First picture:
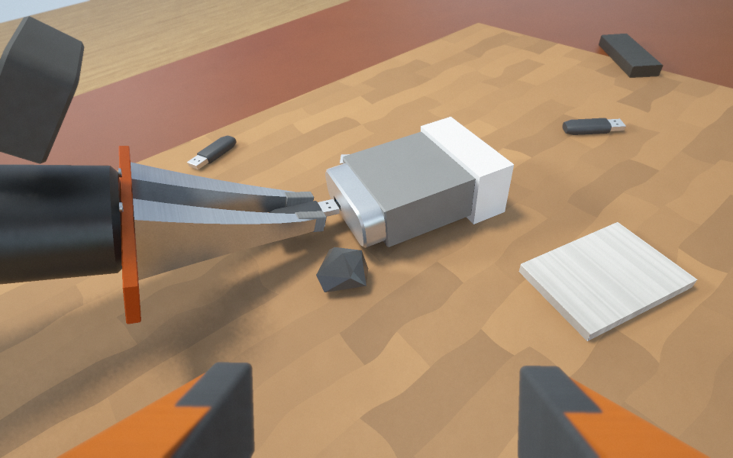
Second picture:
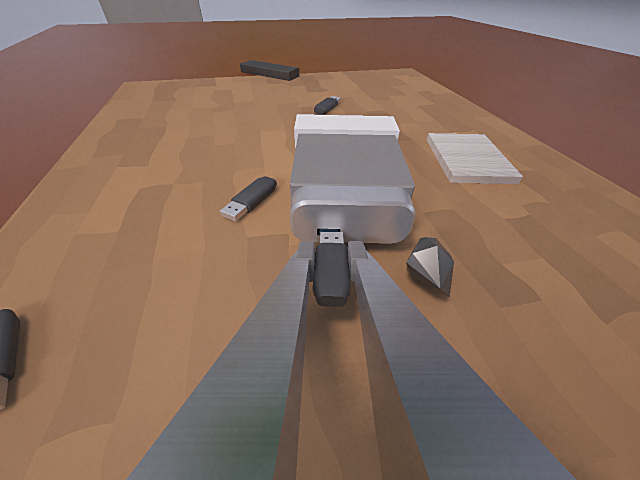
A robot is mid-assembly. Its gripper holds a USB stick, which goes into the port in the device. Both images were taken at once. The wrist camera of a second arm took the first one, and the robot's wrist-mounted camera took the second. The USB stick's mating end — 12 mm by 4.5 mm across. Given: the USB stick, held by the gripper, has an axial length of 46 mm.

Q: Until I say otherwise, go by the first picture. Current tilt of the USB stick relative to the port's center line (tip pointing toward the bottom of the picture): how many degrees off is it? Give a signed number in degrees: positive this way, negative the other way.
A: 6.4

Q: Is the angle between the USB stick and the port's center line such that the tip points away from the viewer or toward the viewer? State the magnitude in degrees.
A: Away, 4.1 degrees

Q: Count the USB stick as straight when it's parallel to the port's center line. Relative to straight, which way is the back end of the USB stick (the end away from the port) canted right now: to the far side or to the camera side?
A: Camera side

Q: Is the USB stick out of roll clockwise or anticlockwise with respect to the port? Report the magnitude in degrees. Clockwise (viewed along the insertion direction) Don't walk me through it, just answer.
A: Anticlockwise, 1.0 degrees

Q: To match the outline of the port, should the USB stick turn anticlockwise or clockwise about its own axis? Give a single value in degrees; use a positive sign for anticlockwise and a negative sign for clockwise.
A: -1.0

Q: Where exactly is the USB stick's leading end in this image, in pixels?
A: x=336, y=206

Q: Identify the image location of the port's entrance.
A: x=337, y=203

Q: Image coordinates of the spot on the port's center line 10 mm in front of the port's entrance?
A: x=323, y=208

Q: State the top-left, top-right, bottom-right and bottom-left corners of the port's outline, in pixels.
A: x=333, y=195, x=340, y=205, x=341, y=211, x=334, y=201

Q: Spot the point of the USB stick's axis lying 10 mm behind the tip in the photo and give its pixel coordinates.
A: x=322, y=209

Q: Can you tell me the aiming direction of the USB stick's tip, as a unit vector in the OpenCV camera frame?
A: [0.92, -0.23, 0.33]

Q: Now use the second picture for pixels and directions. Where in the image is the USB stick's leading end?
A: x=331, y=235

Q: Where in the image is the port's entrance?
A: x=328, y=232

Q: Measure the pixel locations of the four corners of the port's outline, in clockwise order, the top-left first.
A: x=316, y=228, x=340, y=228, x=340, y=236, x=316, y=235

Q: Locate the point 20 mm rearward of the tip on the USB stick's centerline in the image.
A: x=331, y=259

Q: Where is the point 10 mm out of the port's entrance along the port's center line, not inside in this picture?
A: x=328, y=245

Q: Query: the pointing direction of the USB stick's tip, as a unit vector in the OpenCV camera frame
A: [0.02, -0.60, 0.80]

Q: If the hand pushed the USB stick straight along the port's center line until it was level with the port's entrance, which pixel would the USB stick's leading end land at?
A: x=331, y=233

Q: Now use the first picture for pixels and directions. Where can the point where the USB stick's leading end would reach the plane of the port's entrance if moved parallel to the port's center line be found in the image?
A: x=338, y=205

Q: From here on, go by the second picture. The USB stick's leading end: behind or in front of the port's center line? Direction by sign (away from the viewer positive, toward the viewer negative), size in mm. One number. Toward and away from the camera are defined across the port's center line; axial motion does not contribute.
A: 0.7
